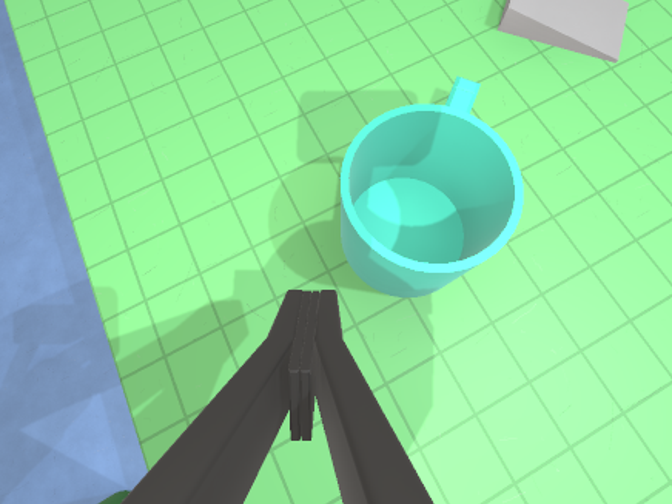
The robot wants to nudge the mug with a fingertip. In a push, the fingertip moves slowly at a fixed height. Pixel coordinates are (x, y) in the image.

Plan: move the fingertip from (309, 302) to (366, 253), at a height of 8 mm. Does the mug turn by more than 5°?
No
